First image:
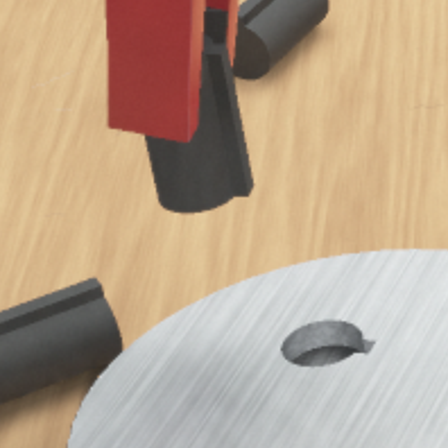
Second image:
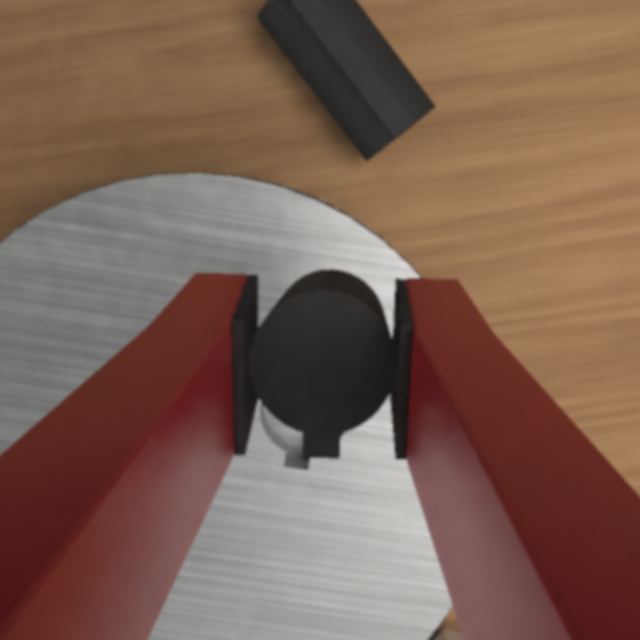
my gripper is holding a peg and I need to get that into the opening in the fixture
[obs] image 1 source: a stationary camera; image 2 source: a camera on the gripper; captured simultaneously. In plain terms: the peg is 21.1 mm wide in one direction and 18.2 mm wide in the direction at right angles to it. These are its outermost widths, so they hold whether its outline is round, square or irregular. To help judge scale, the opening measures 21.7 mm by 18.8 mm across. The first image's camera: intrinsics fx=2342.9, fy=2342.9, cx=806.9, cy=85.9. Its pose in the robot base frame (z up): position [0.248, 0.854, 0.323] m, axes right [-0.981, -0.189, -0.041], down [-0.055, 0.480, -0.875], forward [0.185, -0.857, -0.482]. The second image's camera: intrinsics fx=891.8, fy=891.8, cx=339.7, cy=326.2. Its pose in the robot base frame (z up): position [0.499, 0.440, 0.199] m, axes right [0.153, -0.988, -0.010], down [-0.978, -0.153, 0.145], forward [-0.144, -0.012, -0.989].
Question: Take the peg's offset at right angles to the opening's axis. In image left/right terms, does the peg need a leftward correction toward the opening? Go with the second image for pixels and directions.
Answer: Yes
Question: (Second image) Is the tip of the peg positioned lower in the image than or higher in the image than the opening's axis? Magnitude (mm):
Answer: 24.0 mm higher
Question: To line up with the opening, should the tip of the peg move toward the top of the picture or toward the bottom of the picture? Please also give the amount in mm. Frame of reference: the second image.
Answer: 24.0 mm down
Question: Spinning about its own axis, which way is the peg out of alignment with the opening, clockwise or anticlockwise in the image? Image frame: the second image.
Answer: It's out anticlockwise.
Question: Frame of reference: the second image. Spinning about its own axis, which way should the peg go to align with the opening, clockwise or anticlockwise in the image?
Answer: It should go clockwise.
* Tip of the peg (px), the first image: x=199, y=192
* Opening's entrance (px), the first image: x=322, y=343
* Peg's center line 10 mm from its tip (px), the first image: x=191, y=153
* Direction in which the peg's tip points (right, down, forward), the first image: [0.05, 0.87, 0.48]
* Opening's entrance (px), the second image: x=304, y=412
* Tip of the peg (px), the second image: x=330, y=324
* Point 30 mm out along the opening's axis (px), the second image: x=296, y=453
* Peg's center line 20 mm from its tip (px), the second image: x=326, y=343
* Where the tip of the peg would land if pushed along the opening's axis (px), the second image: x=334, y=298
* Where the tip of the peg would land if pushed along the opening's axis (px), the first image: x=226, y=329
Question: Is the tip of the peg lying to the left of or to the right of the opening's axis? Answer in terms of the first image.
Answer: Left
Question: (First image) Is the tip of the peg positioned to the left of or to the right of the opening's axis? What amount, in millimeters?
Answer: 20.7 mm left
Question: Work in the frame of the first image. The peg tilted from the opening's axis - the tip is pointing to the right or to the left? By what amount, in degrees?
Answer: 0.5° right
